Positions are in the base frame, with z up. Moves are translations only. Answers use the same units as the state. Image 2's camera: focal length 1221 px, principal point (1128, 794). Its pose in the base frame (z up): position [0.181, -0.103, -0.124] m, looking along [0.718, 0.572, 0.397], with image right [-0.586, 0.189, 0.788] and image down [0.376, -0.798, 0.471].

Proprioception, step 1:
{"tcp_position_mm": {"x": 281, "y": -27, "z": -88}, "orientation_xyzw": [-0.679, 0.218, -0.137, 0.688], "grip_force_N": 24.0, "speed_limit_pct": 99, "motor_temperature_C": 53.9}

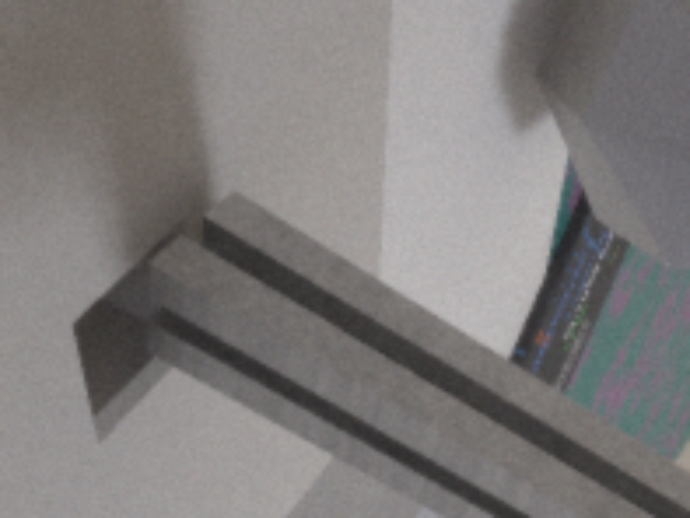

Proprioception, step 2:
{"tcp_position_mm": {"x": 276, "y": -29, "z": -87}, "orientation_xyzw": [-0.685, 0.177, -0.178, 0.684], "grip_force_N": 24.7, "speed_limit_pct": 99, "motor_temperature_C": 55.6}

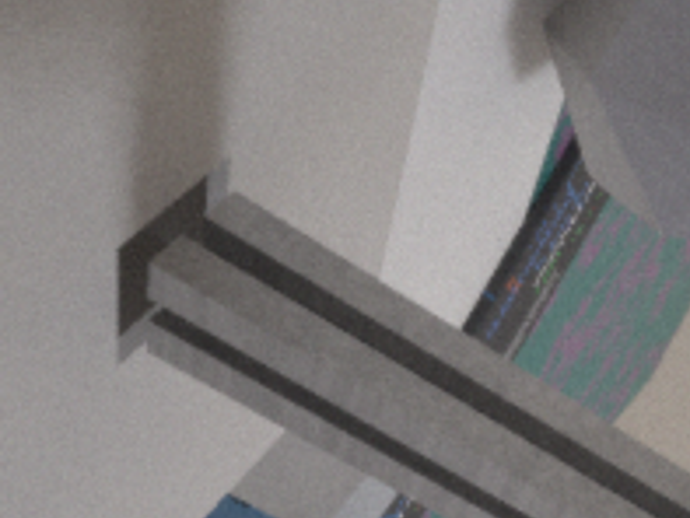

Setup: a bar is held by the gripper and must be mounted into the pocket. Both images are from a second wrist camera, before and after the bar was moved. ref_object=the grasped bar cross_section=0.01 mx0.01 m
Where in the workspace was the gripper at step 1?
{"x": 281, "y": -27, "z": -88}
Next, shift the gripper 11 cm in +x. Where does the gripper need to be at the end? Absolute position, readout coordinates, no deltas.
{"x": 386, "y": -29, "z": -87}
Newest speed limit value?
99%
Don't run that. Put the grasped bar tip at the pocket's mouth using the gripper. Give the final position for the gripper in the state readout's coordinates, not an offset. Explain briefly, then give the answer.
Now at {"x": 276, "y": -29, "z": -87}
Move by {"x": 0, "y": 0, "z": -1}
x: 276 + 0 = 276
y: -29 + 0 = -29
z: -87 - 1 = -88
Answer: {"x": 276, "y": -29, "z": -88}
